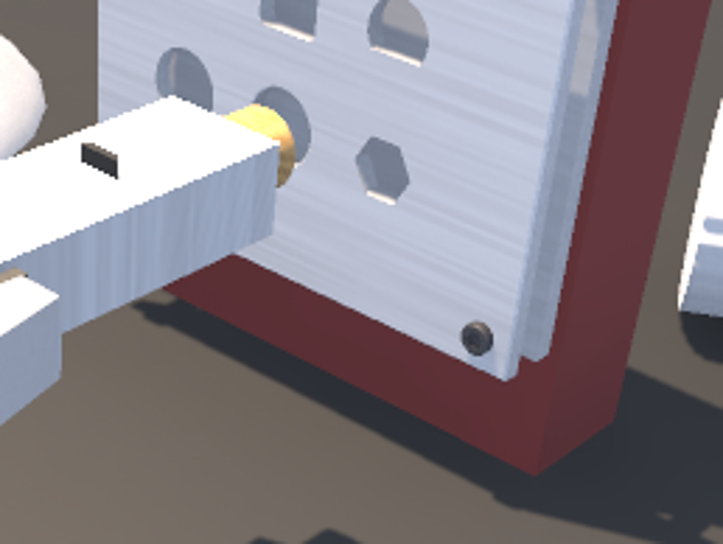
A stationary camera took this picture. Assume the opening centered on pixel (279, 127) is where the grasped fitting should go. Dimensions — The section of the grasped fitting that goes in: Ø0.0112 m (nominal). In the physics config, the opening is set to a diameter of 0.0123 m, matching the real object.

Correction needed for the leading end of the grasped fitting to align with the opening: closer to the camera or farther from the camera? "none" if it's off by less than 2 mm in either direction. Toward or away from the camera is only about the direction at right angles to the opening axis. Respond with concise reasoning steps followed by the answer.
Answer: Leading end at [265, 146], opening at [279, 127]
Gap along the axis ≈ 29.4 mm
Pushed straight in, it lands at [401, 84]
Its miss has a component of 128.8 px closer to the camera
Scale that way ≈ 5.01 px/mm
Offset = 128.8 / 5.01 = 25.7 mm
Final answer: Farther
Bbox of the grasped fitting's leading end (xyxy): [236, 106, 295, 185]
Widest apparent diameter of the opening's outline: 82 px
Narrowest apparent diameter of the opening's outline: 56 px
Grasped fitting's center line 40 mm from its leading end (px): [44, 241]
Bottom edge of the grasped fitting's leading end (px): [280, 184]
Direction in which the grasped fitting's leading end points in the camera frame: [0.70, -0.45, 0.55]
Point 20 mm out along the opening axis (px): [191, 167]
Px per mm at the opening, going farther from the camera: 4.6
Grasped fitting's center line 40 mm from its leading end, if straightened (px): [48, 246]
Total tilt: 1°
